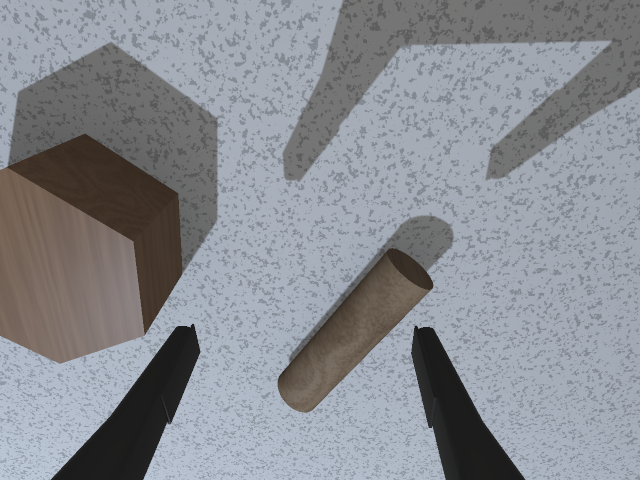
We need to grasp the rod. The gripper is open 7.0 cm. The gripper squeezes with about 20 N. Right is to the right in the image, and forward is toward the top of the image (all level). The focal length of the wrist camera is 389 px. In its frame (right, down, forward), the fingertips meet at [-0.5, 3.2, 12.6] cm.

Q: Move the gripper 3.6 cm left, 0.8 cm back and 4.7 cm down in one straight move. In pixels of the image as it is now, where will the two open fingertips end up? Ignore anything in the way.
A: [152, 276] and [308, 276]

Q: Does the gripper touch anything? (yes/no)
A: yes

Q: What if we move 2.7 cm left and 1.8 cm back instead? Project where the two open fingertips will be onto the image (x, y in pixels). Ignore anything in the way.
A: [128, 375] and [326, 377]

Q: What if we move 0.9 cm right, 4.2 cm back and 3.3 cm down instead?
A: [254, 356] and [409, 357]
